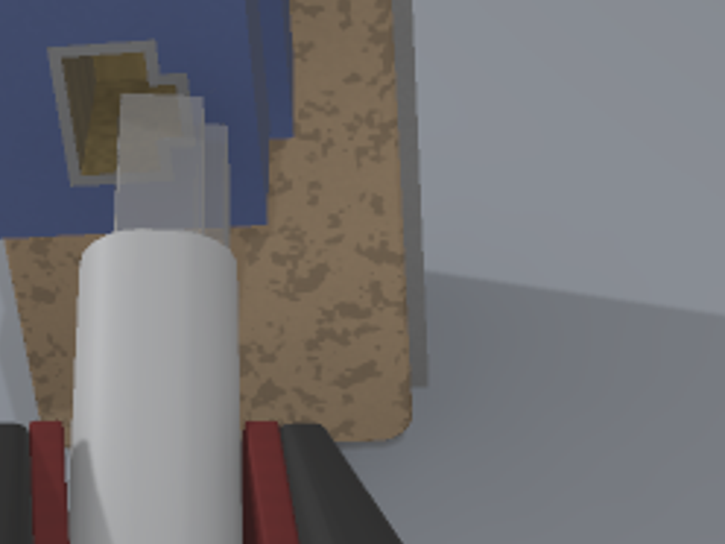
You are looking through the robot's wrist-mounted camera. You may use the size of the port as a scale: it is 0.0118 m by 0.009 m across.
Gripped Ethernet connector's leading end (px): (158, 140)
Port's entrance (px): (111, 115)
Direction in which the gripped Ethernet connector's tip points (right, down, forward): [0.06, -0.77, 0.64]
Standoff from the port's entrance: 2 mm
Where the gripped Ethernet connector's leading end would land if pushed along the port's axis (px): (159, 129)
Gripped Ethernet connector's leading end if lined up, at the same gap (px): (110, 126)
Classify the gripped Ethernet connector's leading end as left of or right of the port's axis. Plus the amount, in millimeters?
4 mm right
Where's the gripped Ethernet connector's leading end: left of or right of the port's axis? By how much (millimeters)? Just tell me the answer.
4 mm right
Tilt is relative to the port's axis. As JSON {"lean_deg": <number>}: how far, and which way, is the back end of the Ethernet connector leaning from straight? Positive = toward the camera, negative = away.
{"lean_deg": -14}
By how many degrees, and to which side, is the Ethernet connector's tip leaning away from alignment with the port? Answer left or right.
4 degrees, left
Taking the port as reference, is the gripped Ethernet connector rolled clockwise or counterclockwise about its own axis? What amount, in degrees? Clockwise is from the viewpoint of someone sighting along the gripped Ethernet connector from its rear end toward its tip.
10 deg clockwise
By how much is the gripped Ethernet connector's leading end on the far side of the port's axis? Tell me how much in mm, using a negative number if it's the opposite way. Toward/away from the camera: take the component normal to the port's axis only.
1
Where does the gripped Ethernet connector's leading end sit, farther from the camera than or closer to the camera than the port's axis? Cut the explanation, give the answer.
Farther
